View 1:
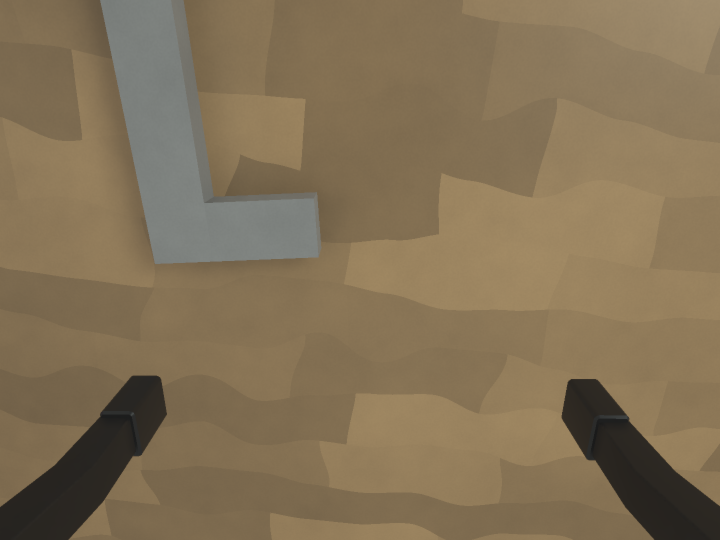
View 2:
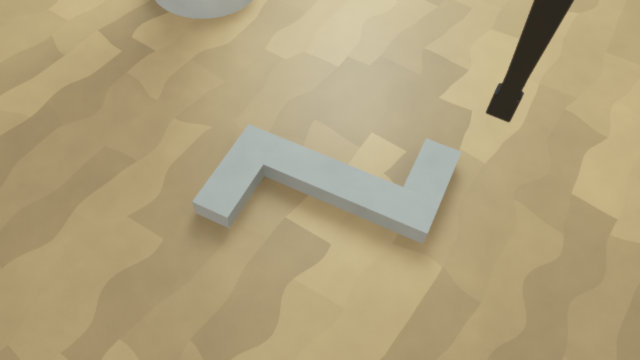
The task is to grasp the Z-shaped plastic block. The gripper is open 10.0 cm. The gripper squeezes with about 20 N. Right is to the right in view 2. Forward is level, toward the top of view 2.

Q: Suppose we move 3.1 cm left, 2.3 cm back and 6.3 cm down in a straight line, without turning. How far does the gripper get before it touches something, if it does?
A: All the way
